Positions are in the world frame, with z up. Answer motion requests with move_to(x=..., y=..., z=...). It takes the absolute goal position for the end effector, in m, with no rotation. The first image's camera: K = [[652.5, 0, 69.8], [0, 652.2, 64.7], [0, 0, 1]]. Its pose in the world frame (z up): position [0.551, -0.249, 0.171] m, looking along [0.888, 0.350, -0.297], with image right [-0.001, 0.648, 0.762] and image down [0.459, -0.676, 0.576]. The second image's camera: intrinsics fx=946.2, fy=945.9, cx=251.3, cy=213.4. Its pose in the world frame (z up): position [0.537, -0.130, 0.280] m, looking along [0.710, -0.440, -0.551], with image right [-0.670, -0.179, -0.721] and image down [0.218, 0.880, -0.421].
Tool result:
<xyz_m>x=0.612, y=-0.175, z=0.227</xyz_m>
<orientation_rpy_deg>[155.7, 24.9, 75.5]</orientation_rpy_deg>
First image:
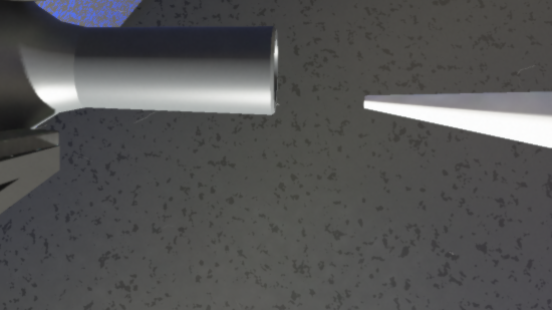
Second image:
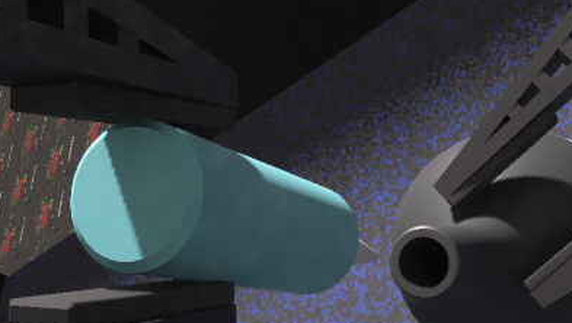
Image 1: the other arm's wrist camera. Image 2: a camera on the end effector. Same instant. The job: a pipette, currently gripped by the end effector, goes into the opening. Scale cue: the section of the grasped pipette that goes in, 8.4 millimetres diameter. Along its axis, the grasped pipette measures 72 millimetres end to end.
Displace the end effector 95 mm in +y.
move_to(x=0.612, y=-0.080, z=0.227)

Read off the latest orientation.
[155.7, 24.9, 75.5]
